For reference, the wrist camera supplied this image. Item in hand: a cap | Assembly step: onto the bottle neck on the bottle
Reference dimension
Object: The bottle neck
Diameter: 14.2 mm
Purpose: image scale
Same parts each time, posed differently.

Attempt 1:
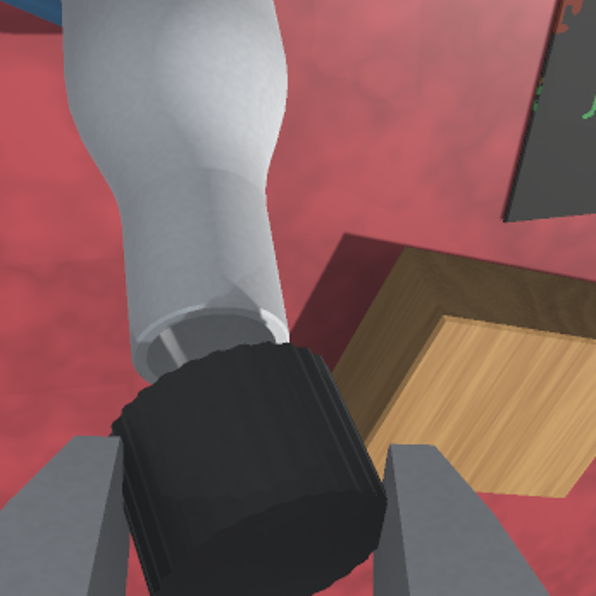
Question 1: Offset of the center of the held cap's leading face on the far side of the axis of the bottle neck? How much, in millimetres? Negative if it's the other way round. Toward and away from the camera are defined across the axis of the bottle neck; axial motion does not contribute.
-2.5
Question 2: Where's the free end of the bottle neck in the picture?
[211, 353]
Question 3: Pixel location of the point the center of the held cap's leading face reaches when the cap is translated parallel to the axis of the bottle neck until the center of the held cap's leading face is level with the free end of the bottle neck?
[211, 336]
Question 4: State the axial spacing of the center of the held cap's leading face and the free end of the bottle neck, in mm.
8.1 mm

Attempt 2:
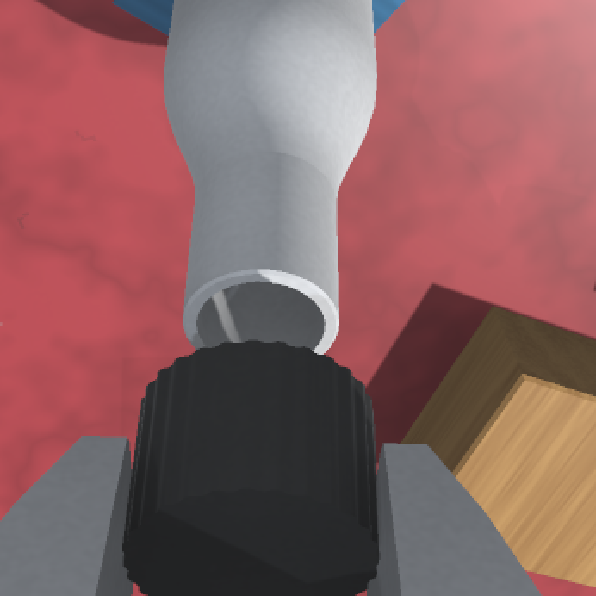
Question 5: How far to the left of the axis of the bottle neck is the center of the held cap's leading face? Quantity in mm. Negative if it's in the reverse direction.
0.0
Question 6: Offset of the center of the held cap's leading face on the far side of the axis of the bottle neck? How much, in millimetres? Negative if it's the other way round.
0.0
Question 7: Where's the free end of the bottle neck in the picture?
[261, 326]
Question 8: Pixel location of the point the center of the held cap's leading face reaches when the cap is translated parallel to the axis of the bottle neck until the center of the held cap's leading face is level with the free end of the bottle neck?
[261, 326]
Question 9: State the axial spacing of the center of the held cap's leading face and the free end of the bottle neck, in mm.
10.1 mm
